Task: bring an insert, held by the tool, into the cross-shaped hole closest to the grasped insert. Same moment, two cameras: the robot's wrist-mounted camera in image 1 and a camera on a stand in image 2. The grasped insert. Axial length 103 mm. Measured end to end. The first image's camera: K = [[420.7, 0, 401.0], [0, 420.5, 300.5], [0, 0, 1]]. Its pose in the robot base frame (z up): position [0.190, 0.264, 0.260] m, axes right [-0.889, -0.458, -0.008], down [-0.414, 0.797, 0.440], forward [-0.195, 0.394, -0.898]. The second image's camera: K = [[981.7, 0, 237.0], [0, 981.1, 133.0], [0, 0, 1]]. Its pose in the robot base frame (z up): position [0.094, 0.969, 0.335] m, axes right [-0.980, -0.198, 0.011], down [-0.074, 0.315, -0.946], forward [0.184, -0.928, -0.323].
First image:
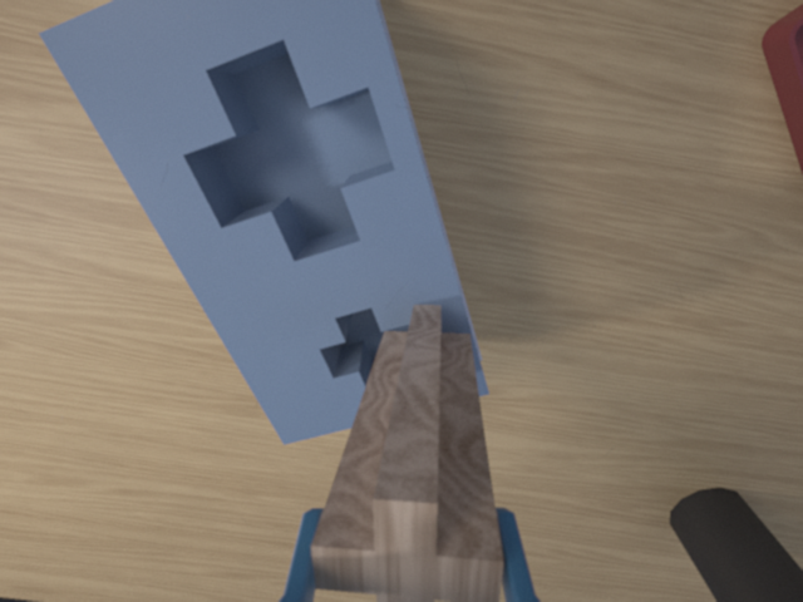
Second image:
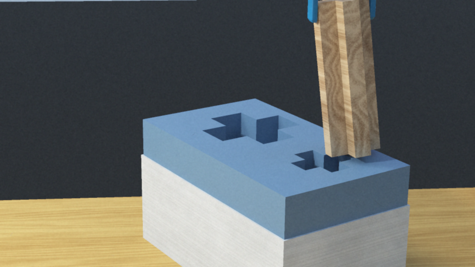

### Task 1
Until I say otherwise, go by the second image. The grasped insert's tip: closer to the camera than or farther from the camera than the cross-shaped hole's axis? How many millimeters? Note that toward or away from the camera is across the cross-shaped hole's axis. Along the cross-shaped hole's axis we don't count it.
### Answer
farther, 14.5 mm
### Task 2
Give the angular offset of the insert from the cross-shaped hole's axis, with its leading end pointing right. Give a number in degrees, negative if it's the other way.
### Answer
7
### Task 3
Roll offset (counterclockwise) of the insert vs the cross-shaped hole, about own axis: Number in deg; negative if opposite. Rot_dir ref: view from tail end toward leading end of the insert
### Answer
-17
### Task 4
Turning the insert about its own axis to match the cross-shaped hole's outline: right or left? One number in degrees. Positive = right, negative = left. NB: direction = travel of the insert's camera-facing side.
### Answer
17
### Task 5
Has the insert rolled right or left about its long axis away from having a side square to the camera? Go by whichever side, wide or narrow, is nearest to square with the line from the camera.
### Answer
right
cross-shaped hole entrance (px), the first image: [369, 352]
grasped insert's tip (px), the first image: [426, 344]
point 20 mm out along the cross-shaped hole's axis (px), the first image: [365, 380]
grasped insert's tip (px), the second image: [352, 151]
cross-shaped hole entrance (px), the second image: [322, 160]
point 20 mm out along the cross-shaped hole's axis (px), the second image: [323, 132]
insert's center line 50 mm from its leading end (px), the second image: [346, 78]
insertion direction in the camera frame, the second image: [-0.01, 0.95, 0.32]
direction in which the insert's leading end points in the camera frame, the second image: [0.11, 0.97, 0.23]
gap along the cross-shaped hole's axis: 2.8 mm
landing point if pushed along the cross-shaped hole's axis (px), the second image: [352, 154]
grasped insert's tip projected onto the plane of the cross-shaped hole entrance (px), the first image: [426, 341]
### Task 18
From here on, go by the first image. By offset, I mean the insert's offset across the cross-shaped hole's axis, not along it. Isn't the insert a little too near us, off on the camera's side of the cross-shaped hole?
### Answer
Yes
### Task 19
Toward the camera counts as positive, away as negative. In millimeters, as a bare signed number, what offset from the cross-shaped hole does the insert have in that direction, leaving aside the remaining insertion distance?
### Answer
6.4
